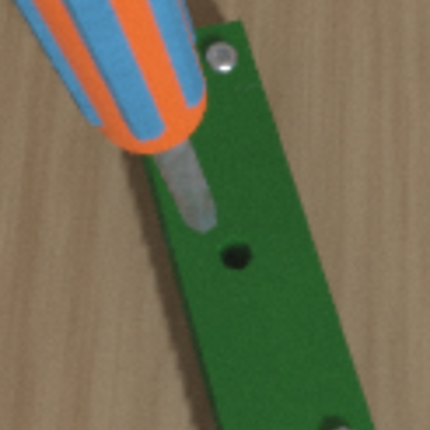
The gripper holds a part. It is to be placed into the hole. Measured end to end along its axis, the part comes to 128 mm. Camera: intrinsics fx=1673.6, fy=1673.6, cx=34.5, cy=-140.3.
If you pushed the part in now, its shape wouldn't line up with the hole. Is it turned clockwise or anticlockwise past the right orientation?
It's turned clockwise past it.
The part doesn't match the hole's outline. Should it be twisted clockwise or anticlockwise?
anticlockwise
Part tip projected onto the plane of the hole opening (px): (196, 249)
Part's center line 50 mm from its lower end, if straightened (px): (232, 29)
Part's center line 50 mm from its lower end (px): (157, 118)
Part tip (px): (201, 217)
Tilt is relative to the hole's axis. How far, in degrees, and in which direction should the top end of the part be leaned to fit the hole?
6° to the right
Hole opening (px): (235, 253)
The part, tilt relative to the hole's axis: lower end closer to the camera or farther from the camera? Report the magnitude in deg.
Farther, 13°
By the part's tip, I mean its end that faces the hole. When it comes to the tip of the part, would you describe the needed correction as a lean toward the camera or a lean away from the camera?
Toward
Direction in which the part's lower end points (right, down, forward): [0.18, 0.39, 0.90]
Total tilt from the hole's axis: 14°
